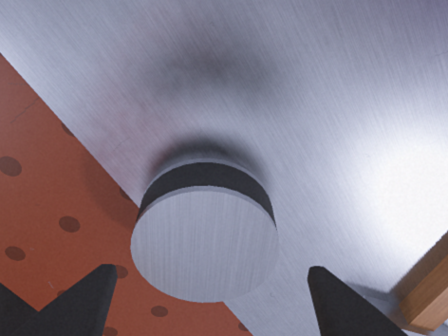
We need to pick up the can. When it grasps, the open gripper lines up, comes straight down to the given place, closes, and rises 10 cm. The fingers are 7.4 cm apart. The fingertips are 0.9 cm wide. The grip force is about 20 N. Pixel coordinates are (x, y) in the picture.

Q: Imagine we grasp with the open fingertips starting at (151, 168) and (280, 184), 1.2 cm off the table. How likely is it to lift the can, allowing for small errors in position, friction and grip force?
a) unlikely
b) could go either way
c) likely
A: a
